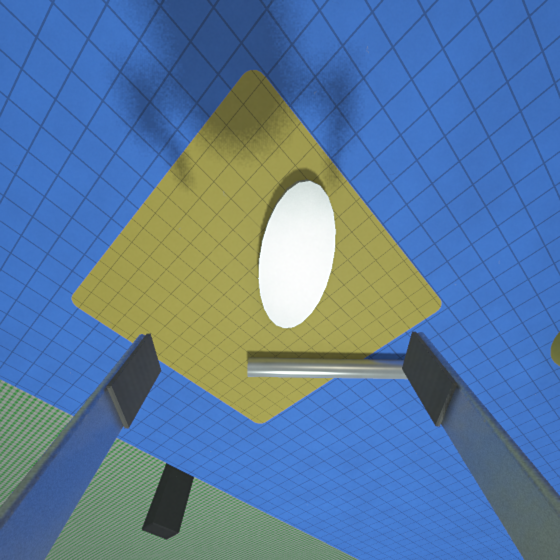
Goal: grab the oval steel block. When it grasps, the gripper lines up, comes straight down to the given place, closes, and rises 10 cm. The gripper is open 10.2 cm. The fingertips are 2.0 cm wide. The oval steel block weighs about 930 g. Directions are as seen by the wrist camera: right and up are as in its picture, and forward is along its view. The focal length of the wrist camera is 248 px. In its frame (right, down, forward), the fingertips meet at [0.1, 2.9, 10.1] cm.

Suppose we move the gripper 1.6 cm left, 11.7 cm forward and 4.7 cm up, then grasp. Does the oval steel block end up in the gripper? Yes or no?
No

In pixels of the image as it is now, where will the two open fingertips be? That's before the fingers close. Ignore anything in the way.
[204, 260] and [320, 259]

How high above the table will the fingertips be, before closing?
1.0 cm
